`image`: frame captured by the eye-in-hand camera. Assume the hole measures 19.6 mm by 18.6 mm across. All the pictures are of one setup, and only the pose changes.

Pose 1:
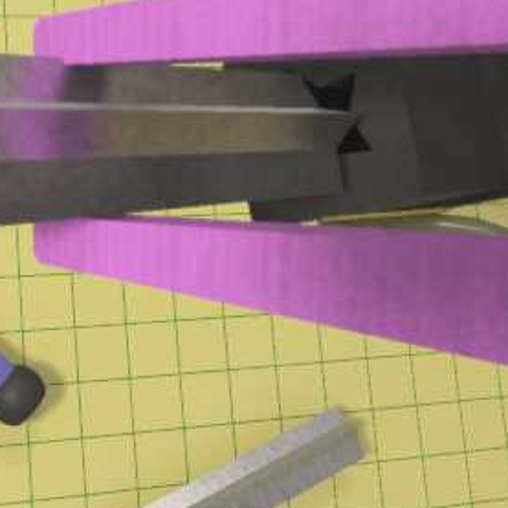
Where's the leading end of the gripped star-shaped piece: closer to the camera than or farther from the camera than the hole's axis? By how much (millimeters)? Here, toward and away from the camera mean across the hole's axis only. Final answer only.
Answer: 1 mm closer
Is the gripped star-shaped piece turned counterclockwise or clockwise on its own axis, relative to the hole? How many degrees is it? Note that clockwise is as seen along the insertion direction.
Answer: 26° clockwise
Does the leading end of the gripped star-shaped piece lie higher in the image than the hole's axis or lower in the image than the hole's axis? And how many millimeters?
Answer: 3 mm lower
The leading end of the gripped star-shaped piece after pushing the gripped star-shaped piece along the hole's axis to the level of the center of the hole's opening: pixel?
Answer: (319, 140)
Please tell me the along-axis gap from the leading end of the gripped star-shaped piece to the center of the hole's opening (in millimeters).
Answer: 5

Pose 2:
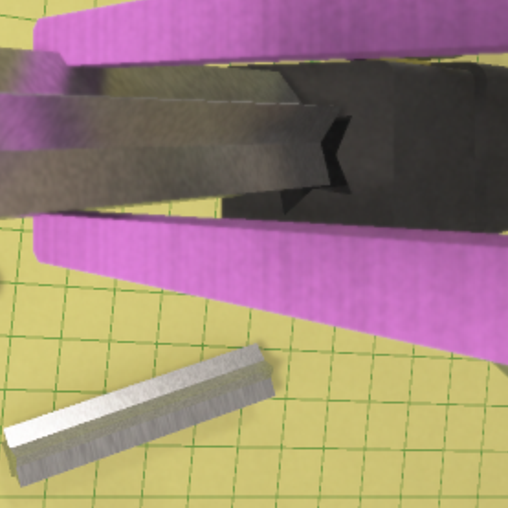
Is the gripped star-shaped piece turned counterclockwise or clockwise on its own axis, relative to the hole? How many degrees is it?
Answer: 9° clockwise
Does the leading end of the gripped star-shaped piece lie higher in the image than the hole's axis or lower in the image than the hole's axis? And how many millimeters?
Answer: 3 mm higher
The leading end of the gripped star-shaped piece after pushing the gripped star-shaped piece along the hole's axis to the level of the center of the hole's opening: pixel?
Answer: (302, 136)
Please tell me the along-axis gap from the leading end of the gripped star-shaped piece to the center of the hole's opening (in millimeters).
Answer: 5

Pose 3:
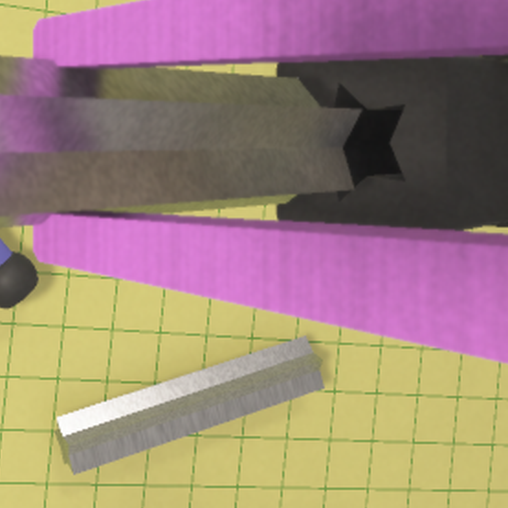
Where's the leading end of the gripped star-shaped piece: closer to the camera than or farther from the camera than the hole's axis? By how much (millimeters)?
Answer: 0 mm
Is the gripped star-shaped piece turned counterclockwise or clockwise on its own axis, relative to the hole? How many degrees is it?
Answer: 6° clockwise
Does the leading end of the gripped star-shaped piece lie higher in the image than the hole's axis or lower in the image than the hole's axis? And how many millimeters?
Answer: 0 mm
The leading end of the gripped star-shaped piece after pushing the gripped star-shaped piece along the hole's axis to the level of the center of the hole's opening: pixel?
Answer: (356, 142)
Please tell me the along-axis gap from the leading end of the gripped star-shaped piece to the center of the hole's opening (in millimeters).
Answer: 16

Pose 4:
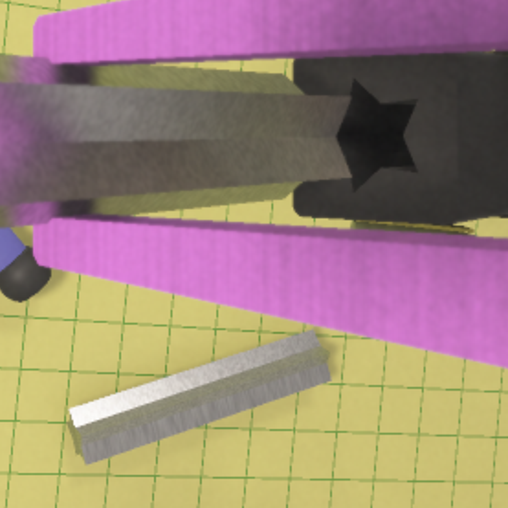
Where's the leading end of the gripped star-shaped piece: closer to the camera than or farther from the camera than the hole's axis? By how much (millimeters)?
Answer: 0 mm
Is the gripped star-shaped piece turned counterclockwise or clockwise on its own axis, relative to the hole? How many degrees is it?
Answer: 0°
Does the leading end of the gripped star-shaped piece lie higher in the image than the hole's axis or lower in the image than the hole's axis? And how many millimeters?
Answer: 0 mm
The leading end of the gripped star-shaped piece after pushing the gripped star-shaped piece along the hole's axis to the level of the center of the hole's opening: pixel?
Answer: (371, 135)
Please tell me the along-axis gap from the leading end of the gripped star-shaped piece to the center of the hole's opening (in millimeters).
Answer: 24

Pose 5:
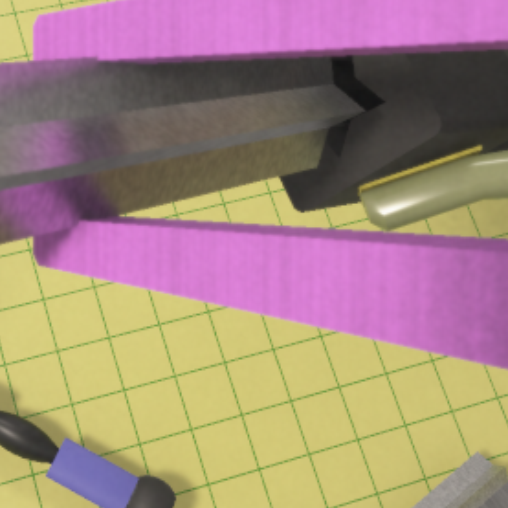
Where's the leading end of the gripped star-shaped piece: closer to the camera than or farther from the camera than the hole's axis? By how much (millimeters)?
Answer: 2 mm closer
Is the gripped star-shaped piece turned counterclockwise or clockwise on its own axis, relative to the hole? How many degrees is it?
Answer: 2° clockwise
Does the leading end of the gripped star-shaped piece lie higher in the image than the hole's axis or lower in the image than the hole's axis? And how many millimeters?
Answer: 1 mm lower
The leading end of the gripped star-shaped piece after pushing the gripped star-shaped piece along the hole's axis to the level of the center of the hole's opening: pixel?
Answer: (340, 99)
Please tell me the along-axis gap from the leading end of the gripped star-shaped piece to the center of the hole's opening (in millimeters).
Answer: 10

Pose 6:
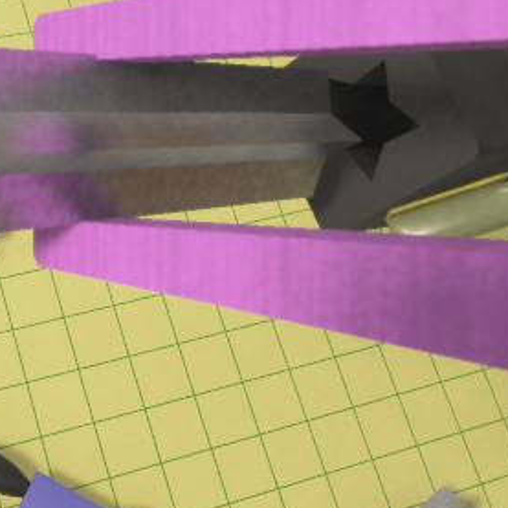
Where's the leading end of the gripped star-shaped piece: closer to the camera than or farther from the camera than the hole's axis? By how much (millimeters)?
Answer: 3 mm farther
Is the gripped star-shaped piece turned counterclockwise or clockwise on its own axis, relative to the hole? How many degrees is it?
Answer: 1° clockwise
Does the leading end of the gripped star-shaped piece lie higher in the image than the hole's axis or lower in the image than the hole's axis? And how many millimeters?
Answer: 2 mm lower
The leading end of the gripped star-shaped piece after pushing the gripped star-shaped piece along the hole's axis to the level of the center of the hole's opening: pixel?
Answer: (342, 130)
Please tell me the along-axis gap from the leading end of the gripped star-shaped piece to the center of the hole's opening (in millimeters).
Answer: 13

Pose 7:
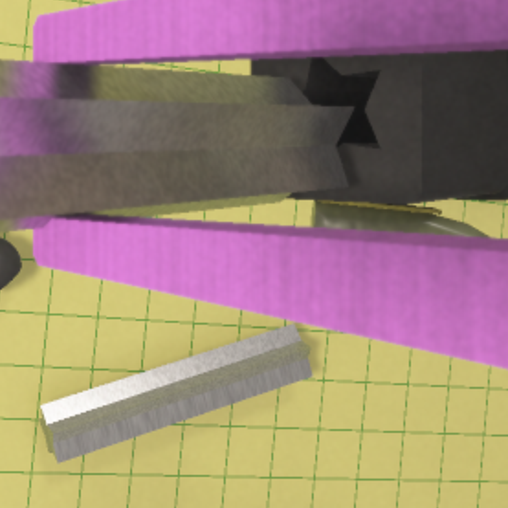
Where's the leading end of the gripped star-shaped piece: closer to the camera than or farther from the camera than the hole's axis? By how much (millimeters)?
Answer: 0 mm
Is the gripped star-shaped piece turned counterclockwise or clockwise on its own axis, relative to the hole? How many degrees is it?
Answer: 5° clockwise
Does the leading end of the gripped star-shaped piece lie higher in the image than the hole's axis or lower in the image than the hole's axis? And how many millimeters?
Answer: 5 mm lower
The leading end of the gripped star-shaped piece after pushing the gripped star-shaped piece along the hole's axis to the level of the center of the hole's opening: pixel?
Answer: (329, 141)
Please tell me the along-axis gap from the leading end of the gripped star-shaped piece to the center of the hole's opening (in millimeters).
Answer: 9
